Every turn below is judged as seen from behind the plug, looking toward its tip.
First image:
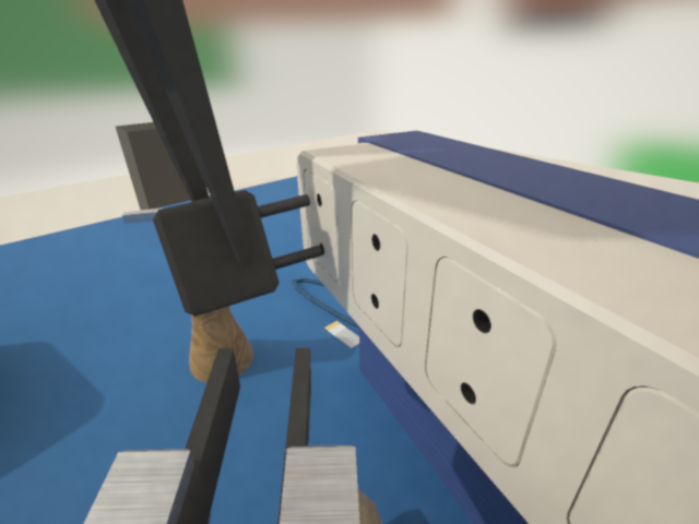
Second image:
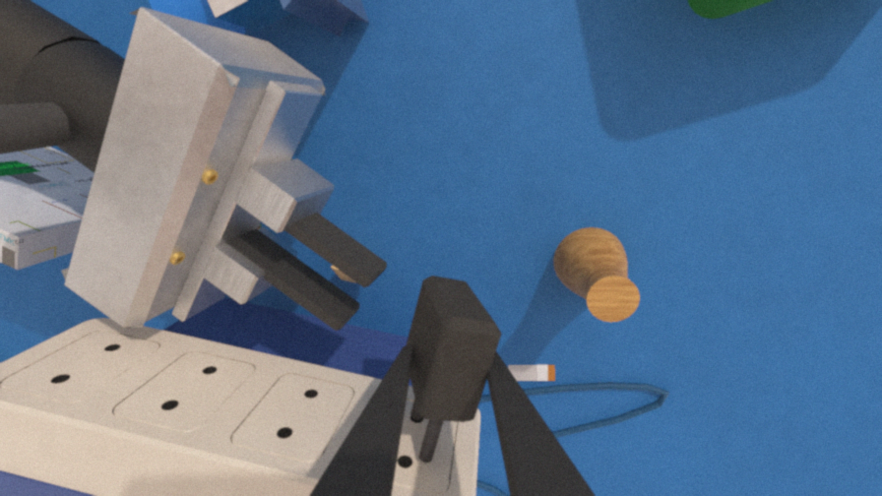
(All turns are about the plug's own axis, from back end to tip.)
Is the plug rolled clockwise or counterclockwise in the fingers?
Counterclockwise

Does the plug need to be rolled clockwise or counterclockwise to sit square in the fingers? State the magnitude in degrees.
13 deg clockwise

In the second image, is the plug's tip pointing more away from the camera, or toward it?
Away
